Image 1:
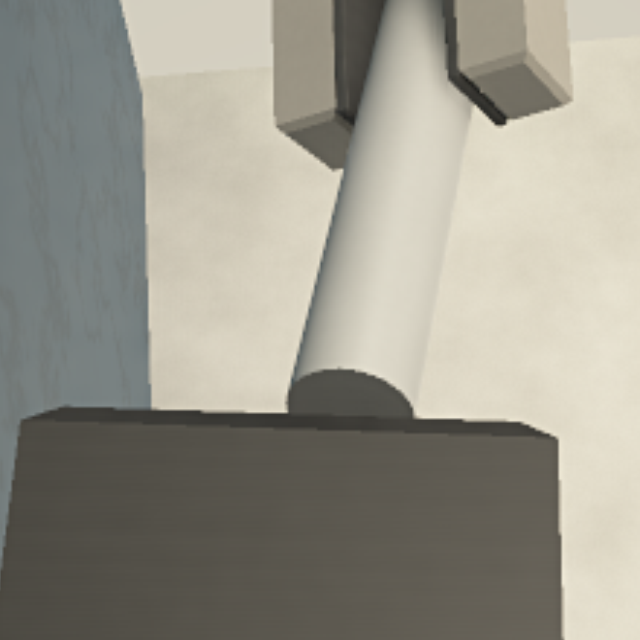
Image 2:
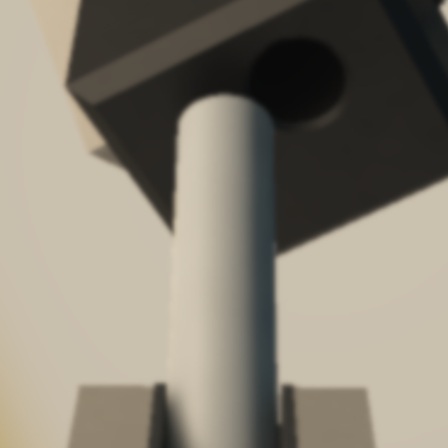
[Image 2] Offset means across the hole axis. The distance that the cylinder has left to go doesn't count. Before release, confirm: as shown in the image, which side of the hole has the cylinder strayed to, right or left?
Left
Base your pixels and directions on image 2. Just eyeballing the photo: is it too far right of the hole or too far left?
It's too far left.
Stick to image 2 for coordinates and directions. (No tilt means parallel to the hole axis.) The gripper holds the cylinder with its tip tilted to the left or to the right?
The tip is tilted to the right.
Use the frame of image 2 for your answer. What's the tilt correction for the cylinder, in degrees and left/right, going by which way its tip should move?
2° left
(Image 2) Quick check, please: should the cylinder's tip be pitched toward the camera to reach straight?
No
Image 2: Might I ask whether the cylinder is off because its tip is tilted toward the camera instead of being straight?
Yes
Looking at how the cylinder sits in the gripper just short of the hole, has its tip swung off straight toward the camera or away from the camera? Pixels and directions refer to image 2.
Its tip has swung 15° toward the camera.
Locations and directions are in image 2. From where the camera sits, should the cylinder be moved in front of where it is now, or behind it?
in front
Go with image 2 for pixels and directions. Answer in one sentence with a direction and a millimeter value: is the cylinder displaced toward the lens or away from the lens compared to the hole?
It is displaced 2 mm away from the lens.
